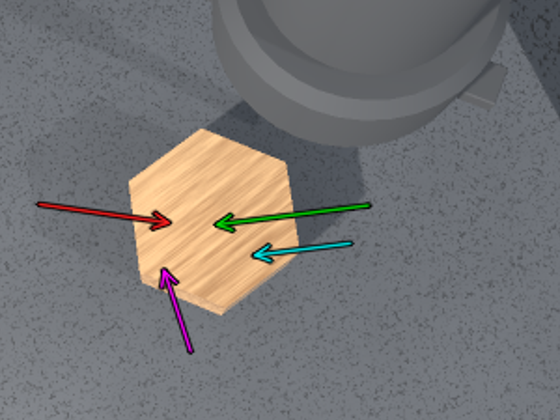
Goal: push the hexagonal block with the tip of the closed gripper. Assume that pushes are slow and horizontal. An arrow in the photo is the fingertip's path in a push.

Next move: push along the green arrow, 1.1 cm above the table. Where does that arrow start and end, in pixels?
From (368, 205) to (217, 224)

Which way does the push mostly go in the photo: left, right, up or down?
left

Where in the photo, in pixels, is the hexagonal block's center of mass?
(211, 224)

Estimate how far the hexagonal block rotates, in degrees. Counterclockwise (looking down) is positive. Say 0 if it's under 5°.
0
